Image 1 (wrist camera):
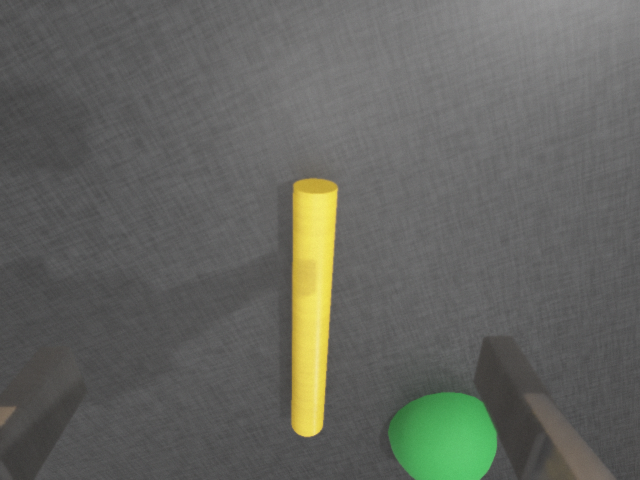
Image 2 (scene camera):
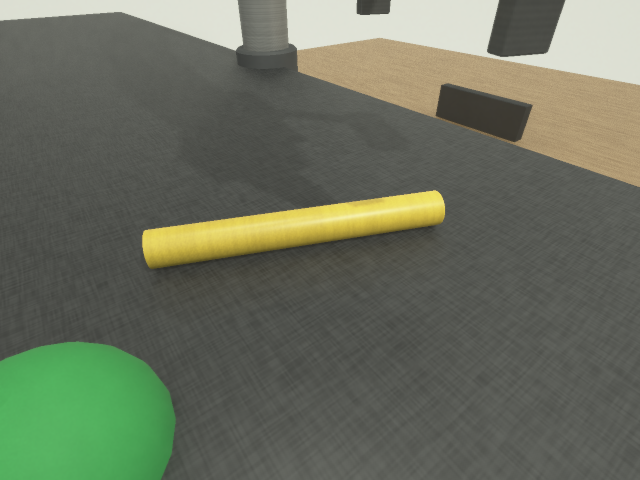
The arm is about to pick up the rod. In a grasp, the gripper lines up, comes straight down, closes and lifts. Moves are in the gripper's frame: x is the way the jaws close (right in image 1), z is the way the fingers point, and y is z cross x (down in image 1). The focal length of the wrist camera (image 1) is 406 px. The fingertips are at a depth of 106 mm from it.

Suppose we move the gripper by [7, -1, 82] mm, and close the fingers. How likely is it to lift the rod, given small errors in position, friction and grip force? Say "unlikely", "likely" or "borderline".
borderline

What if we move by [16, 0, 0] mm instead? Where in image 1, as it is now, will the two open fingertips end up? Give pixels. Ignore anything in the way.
[143, 367] and [538, 358]
